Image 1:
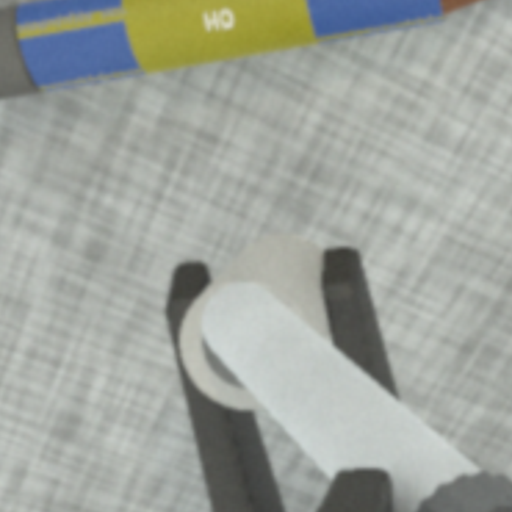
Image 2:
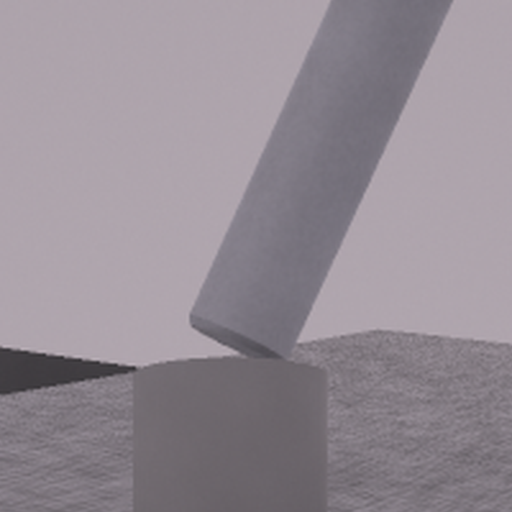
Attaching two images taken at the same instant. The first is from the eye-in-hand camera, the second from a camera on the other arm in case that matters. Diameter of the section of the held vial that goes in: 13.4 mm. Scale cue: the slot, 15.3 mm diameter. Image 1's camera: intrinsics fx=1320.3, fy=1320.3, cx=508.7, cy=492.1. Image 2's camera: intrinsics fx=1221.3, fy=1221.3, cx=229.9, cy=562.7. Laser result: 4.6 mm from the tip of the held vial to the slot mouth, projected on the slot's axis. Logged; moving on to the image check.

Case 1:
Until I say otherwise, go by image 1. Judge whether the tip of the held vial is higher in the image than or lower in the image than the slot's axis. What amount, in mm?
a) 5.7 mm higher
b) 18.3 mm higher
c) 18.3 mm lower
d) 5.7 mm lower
a

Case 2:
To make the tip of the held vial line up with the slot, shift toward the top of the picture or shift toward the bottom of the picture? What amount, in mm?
down, 5.7 mm

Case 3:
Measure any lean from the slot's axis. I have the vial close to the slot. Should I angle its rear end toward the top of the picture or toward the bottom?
Top

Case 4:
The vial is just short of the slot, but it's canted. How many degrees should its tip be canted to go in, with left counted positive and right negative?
-25°

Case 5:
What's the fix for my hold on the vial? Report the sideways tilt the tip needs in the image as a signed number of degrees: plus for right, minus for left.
25°
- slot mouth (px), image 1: [246, 346]
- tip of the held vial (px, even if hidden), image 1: [239, 320]
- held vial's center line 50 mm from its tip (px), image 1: [341, 417]
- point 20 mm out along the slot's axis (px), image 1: [225, 377]
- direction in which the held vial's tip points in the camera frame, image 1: [-0.44, -0.37, 0.82]
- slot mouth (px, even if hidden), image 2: [230, 375]
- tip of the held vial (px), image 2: [234, 346]
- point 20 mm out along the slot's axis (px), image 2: [230, 207]
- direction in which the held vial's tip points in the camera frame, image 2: [-0.42, 0.90, 0.08]
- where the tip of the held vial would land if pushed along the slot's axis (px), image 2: [234, 383]
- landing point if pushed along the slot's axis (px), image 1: [244, 314]

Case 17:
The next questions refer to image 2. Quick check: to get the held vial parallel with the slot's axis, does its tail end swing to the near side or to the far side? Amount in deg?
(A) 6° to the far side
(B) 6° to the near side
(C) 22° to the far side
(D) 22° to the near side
A
